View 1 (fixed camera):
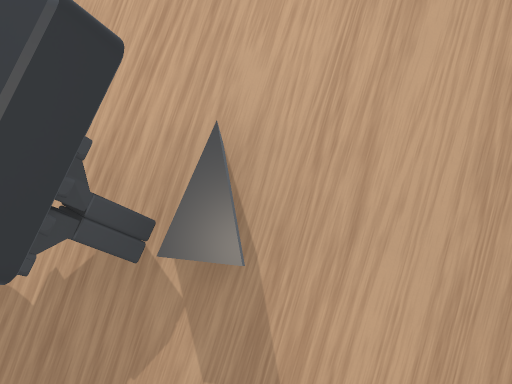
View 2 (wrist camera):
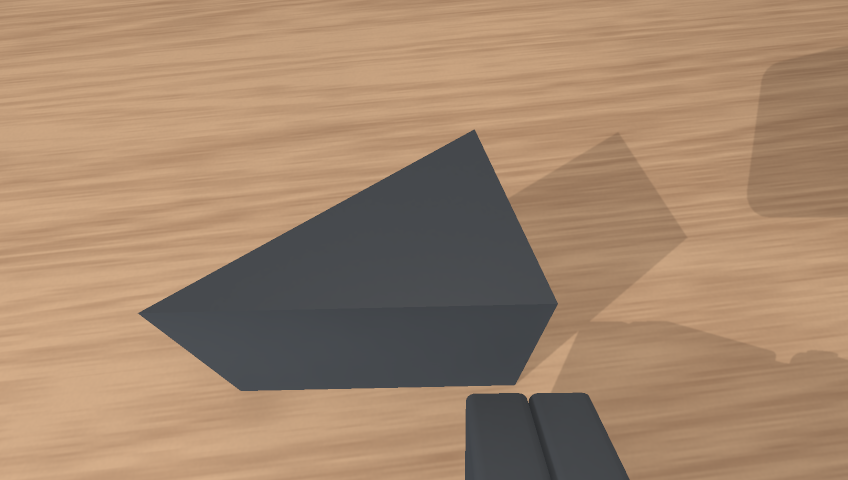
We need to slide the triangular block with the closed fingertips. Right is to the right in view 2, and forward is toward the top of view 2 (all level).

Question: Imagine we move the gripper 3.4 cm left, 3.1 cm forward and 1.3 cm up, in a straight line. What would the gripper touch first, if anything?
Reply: The triangular block
